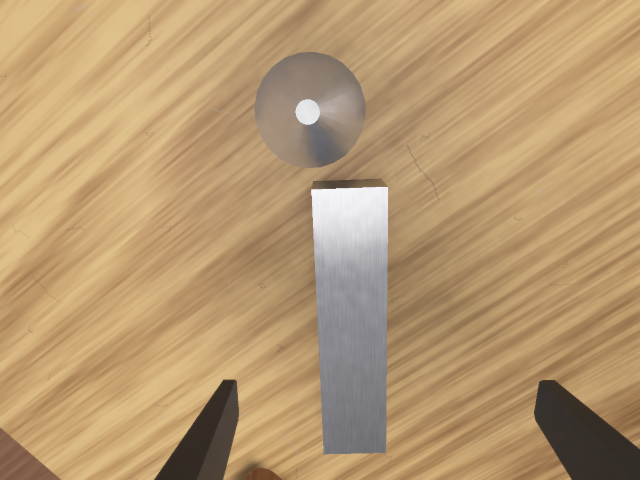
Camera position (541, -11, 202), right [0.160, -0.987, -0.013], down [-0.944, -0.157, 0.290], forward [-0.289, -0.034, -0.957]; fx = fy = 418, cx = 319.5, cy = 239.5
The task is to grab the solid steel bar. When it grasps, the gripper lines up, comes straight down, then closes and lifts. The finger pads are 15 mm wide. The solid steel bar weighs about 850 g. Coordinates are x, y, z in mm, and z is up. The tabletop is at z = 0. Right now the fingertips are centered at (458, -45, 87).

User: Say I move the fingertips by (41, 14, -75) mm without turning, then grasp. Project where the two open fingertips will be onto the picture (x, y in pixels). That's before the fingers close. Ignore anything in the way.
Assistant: (248, 215) and (455, 214)

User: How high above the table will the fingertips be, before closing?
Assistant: 12 mm

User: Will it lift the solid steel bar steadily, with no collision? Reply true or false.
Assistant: false

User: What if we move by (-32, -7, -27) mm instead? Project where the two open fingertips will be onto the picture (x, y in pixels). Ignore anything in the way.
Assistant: (260, 422) and (496, 423)

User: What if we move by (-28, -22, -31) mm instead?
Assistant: (298, 411) and (530, 412)

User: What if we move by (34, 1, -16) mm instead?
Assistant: (255, 280) and (542, 280)

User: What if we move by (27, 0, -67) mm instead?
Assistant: (273, 252) and (484, 251)
